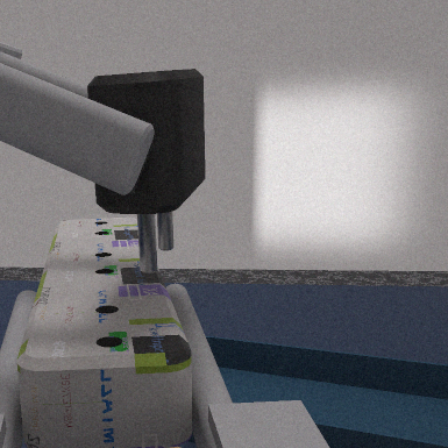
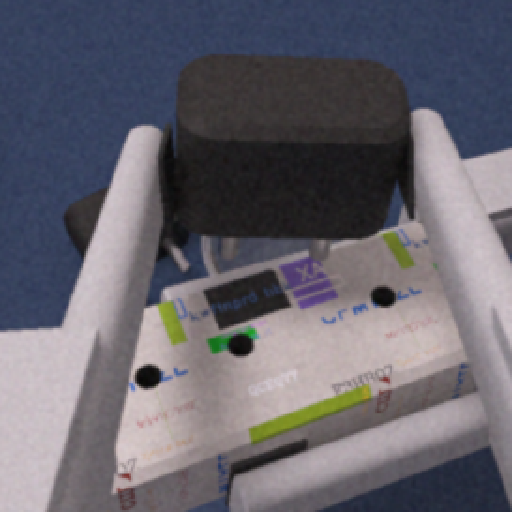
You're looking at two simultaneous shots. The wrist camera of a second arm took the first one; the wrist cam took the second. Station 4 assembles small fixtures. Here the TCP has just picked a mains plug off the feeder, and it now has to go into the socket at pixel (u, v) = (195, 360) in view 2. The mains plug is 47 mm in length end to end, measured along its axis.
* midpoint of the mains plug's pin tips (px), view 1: (158, 259)
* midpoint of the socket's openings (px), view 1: (103, 262)
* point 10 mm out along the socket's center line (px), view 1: (102, 230)
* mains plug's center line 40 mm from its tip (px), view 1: (150, 103)
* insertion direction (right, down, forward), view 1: [0.04, 0.96, 0.26]
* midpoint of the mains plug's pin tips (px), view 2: (273, 253)
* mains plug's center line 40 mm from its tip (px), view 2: (291, 118)
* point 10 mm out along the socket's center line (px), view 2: (193, 331)
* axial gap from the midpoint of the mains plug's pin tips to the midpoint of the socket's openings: 6.3 mm
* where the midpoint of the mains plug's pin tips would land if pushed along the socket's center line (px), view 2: (272, 271)
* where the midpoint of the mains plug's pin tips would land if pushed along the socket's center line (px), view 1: (158, 282)

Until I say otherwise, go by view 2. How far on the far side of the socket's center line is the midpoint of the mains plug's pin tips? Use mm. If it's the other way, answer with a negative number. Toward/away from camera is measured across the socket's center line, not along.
+21.1

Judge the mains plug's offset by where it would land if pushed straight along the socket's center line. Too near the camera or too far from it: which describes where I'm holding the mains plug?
Too far from it.

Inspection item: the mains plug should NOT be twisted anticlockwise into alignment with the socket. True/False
False

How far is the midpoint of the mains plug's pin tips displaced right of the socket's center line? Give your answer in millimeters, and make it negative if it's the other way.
+15.7

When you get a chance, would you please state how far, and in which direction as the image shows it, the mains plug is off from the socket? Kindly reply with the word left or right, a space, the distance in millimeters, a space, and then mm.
right 15.7 mm

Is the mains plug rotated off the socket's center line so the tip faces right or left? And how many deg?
left, 3 deg

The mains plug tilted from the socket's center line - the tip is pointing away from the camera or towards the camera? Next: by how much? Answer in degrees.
away, 1 deg

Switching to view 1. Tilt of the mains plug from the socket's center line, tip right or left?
right

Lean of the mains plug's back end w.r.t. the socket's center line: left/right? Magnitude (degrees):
left, 2 deg
